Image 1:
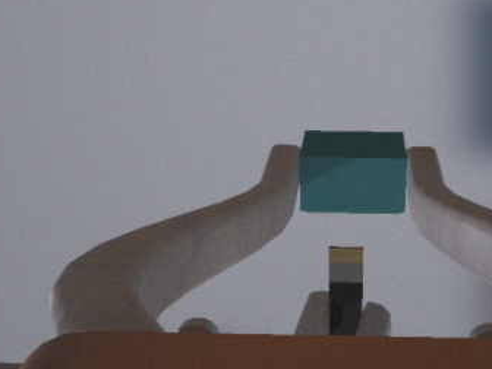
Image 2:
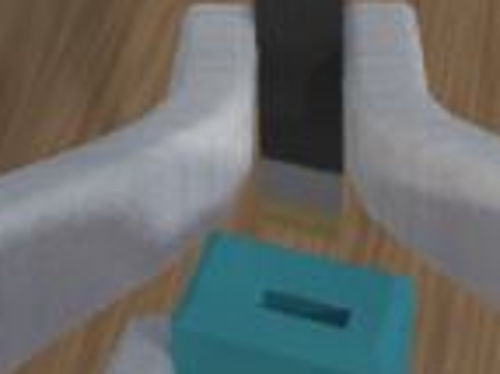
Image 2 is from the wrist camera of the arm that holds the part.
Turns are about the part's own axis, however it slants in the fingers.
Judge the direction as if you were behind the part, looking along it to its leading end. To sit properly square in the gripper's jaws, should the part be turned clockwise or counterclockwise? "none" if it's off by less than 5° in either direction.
counterclockwise

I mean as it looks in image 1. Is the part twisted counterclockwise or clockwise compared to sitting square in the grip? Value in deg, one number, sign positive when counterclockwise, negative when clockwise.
16.5

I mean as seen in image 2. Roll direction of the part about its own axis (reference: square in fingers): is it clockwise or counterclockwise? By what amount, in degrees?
clockwise, 16.5°

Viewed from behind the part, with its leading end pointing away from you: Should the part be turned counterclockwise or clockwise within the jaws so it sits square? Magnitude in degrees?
counterclockwise, 16.5°
